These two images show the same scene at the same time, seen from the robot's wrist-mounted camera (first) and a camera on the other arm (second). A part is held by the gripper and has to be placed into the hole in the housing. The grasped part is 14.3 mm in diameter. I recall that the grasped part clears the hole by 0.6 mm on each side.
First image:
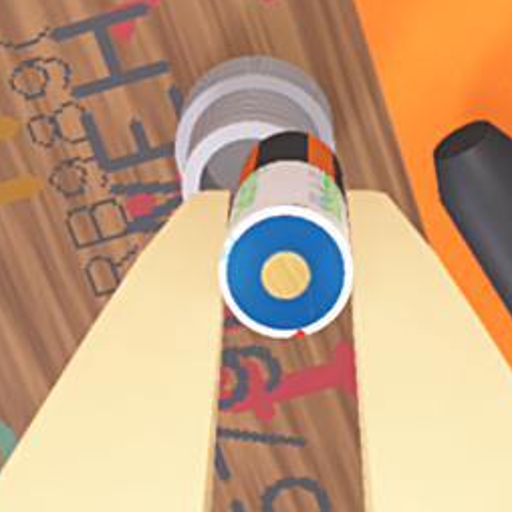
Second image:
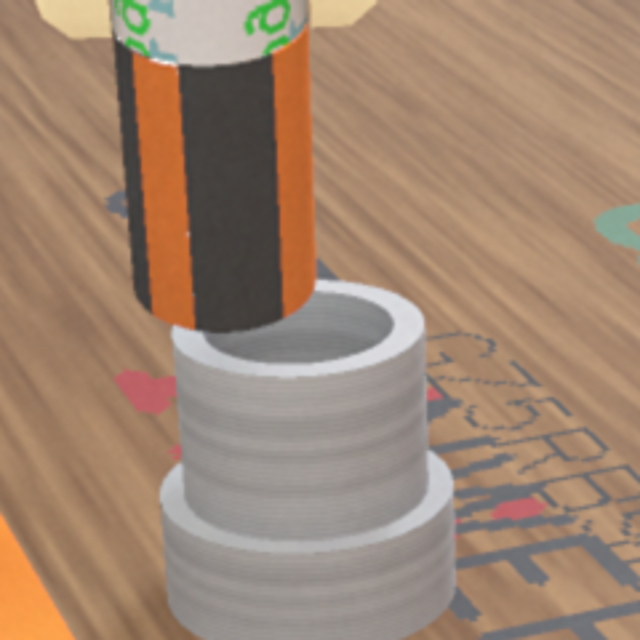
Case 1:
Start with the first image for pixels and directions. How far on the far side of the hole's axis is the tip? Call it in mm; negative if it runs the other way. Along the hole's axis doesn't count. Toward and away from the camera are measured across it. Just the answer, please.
-3

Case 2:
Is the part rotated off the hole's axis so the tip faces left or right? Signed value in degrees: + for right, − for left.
1

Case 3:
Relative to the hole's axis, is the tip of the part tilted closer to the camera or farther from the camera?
farther
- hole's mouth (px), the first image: (252, 188)
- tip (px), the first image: (291, 181)
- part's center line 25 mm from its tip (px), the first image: (288, 220)
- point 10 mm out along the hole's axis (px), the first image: (250, 216)
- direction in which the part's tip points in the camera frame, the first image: [0.01, -0.16, 0.99]
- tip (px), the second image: (225, 285)
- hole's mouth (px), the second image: (298, 326)
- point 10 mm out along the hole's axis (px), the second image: (292, 207)
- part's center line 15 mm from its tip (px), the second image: (215, 115)
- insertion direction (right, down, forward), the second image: [0.02, 0.88, 0.48]
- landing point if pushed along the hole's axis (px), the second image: (229, 345)
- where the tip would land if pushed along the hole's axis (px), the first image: (291, 167)

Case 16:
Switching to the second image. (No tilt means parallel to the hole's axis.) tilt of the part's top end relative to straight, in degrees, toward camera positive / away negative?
+12°

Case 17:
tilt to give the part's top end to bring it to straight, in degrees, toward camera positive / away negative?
-12°
